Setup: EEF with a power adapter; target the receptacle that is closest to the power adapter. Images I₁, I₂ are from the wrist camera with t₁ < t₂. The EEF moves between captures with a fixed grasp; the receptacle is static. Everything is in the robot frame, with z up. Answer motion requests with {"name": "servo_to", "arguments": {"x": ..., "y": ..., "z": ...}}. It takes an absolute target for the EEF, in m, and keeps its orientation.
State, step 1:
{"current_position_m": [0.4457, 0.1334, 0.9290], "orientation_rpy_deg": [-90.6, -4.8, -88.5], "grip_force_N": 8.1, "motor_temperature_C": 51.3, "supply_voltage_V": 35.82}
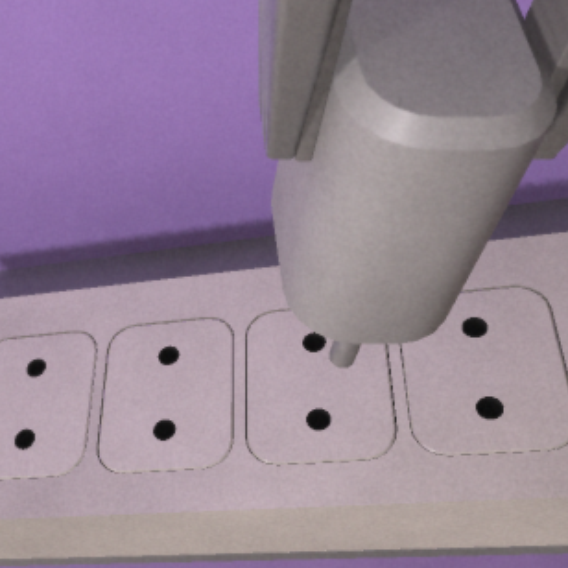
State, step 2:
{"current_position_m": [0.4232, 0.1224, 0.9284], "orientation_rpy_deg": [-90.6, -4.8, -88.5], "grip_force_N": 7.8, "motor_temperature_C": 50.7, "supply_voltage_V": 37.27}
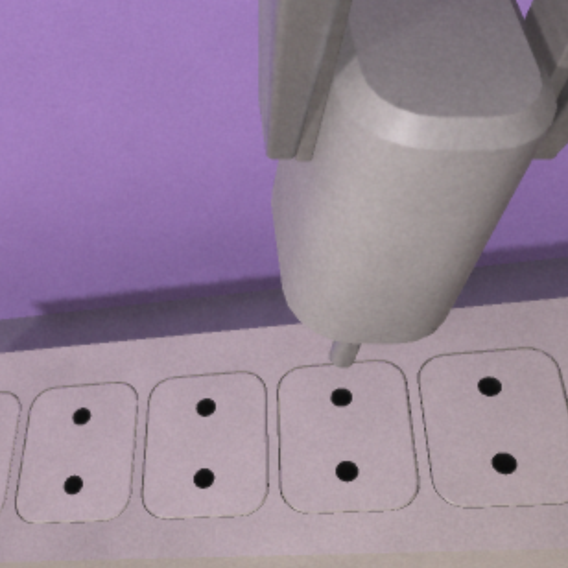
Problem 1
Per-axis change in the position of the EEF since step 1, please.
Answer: [-0.0225, -0.0110, -0.0006]
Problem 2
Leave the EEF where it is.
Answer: {"name": "servo_to", "arguments": {"x": 0.4232, "y": 0.1224, "z": 0.9284}}
